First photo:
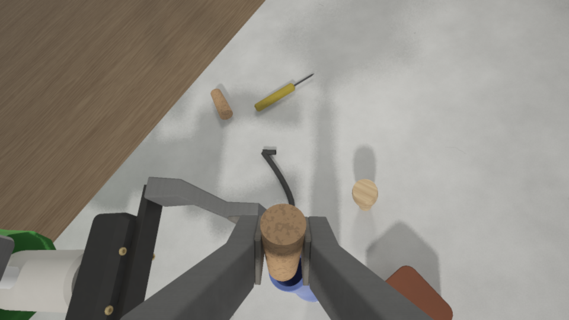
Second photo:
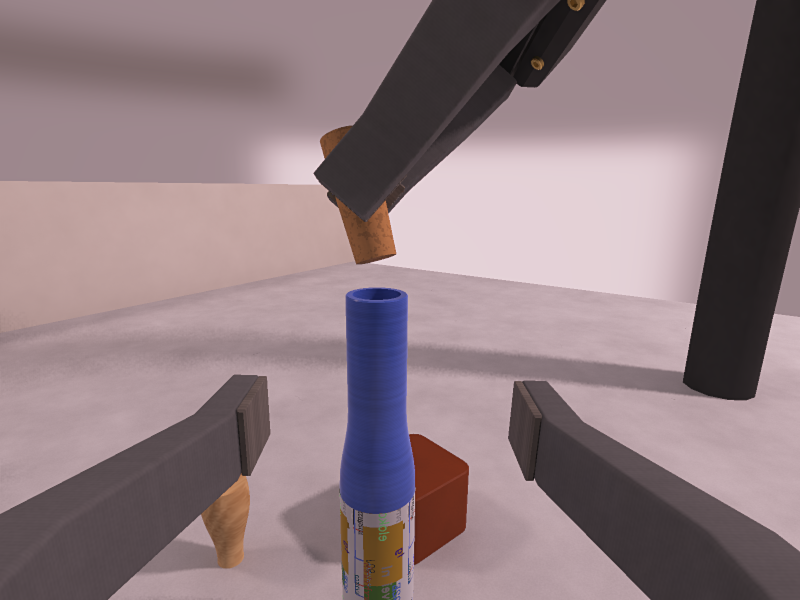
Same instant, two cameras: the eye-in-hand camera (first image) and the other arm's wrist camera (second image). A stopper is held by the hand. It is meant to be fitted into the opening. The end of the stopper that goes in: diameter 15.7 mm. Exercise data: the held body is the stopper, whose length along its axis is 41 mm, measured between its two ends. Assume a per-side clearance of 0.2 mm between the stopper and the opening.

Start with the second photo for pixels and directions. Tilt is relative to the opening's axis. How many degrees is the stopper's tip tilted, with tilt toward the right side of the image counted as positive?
14°
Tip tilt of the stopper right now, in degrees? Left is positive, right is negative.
-14°
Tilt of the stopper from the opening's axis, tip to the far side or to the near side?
Near side
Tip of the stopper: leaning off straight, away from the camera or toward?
Toward
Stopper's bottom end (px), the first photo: (282, 266)
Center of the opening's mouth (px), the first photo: (288, 269)
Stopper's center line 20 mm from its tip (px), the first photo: (282, 248)
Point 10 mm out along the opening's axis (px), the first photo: (283, 266)
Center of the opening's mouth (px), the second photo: (376, 294)
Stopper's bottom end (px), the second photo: (376, 259)
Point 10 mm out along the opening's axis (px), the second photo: (376, 264)
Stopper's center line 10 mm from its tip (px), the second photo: (368, 229)
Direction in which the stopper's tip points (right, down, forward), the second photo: [0.25, 0.97, 0.01]
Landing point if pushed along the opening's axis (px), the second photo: (376, 294)
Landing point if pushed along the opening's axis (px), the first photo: (288, 268)
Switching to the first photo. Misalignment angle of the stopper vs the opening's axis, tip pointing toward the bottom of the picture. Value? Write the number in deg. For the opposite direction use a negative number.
14
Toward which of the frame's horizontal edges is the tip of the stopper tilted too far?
Toward the bottom edge
